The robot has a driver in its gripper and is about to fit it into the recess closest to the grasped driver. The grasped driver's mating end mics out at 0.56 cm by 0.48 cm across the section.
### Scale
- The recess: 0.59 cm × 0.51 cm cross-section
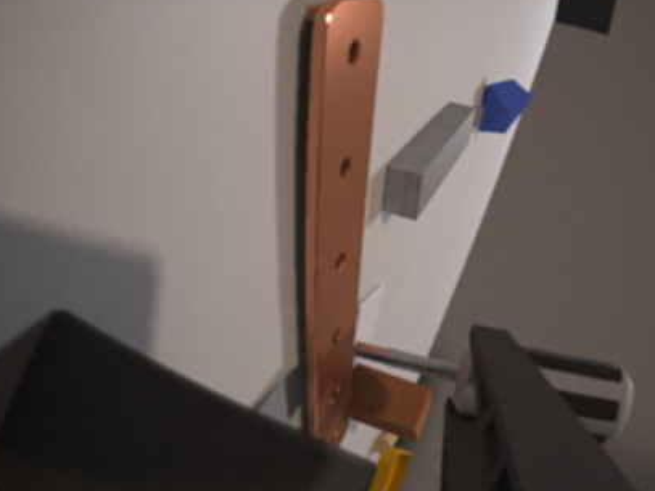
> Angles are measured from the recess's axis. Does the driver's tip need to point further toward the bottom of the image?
No
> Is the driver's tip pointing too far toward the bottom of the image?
Yes
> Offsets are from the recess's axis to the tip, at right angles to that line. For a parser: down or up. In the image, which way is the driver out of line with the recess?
down
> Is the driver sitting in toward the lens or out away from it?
in
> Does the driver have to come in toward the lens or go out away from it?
out
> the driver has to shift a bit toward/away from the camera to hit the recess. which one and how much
away, 3.8 mm
